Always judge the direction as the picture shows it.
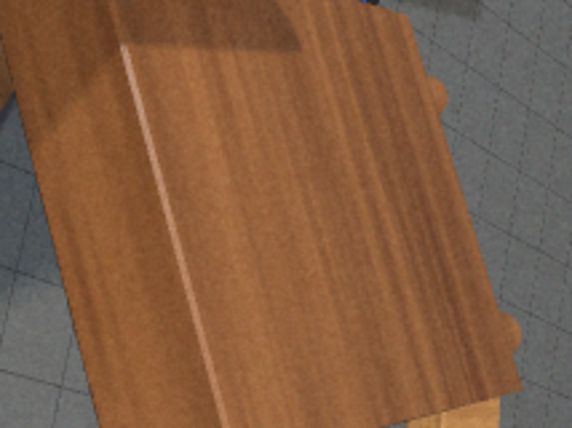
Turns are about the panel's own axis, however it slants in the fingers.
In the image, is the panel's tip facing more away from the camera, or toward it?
Away
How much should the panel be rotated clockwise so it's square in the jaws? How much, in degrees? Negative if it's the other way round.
19
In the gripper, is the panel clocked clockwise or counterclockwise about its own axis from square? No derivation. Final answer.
Counterclockwise
